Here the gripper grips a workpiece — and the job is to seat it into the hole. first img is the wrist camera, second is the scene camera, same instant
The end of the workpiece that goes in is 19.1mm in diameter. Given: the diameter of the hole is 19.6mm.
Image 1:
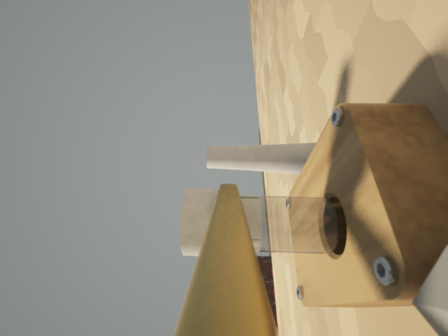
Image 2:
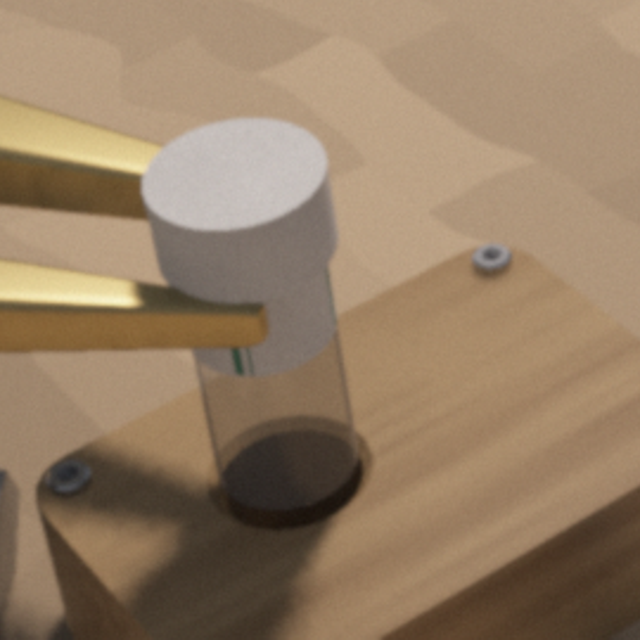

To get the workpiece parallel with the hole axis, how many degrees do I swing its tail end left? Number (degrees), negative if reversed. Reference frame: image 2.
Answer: 0
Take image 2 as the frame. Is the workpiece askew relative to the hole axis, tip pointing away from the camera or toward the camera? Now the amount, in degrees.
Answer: Away, 1°
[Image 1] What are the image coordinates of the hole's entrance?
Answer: (330, 224)
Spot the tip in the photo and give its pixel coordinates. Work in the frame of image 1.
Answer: (327, 225)
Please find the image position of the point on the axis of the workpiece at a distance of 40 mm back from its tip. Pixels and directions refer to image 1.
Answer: (212, 221)
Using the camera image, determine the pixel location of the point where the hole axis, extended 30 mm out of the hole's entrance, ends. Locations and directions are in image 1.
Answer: (244, 223)
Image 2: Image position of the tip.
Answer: (288, 464)
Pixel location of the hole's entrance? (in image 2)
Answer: (289, 471)
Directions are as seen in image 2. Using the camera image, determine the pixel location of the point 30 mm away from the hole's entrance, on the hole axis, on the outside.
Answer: (258, 297)
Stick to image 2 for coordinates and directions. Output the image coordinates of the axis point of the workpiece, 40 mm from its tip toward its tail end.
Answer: (245, 230)
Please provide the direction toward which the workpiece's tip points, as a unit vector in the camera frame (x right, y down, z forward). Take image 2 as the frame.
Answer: [0.08, 0.82, 0.56]
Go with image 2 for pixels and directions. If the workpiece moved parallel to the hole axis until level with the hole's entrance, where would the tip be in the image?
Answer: (289, 470)
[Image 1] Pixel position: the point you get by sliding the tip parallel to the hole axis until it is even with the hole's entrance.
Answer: (330, 225)
